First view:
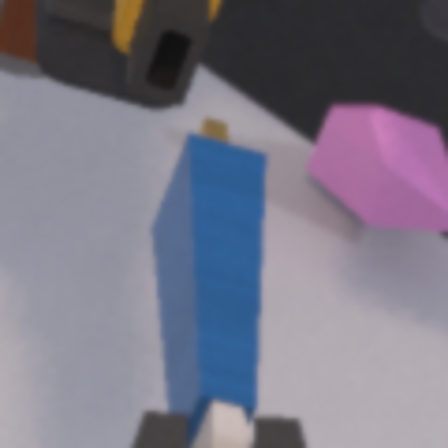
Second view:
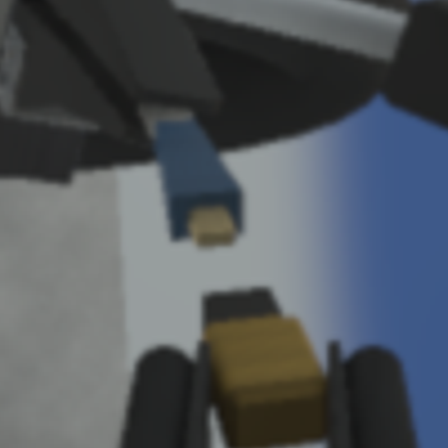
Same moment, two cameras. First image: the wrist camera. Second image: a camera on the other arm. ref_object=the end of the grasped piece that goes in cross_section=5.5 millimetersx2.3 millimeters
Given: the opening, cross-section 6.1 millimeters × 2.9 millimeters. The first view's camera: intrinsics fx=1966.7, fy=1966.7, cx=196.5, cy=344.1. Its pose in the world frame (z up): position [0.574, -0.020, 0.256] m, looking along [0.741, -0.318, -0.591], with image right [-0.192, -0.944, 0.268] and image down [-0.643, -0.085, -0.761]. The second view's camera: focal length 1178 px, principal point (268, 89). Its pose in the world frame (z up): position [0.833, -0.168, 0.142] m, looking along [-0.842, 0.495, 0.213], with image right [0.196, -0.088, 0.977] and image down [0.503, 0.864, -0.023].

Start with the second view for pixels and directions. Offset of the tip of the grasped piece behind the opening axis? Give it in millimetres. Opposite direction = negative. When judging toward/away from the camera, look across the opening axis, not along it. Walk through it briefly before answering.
The second view: tip at (216, 239), opening at (236, 309)
The first view: tip at (207, 144), opening at (168, 60)
Let g be the gap along the axis, d the offset away from the second view's camera, and s the offset to the right in the second view
s ≈ 0.8 mm
In the second view it looks 9.3 mm out along the axis: 0.53 g - 0.85 d = 9.3
In the first view it looks 3.5 mm across the axis (right is positive): -0.82 d + 0.58 s = 3.5
Solving: g = 11.6 mm, d = -3.7 mm
Answer: -3.7
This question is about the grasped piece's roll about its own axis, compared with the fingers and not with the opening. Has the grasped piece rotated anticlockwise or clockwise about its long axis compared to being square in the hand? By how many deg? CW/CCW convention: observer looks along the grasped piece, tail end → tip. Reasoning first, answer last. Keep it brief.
Across its tip, its midline runs from (195, 242) to (236, 237)
Square in the fingers, that would run from (196, 236) to (236, 243)
So it's rolled about 17° clockwise
Answer: 17 degrees clockwise
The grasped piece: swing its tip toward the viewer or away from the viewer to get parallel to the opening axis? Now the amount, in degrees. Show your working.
Tip at (216, 239)
30 mm back along its center line: (181, 152)
If it were straight, that would be at (182, 154)
The difference has a component of 1.2 px toward the viewer
At about 5.93 px/mm, that's 1.2 / 5.93 = 0.2 mm
Its tail end leans asin(0.2 / 30) = 0° that way
Answer: 0 degrees
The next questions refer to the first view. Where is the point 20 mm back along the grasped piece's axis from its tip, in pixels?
(210, 281)
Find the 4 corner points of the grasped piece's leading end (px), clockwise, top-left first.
(204, 115), (229, 122), (209, 172), (184, 165)
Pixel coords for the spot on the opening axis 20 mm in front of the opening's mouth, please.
(166, 182)
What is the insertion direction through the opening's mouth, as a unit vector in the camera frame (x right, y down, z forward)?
[0.00, -0.62, 0.78]
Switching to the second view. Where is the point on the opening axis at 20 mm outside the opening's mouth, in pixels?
(208, 237)
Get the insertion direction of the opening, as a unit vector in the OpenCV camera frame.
[0.22, 0.33, -0.92]
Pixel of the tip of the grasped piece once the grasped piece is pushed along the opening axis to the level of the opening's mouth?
(233, 282)
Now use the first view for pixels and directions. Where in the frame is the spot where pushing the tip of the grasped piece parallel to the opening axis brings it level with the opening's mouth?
(206, 75)
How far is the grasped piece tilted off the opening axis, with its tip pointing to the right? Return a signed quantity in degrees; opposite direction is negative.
0
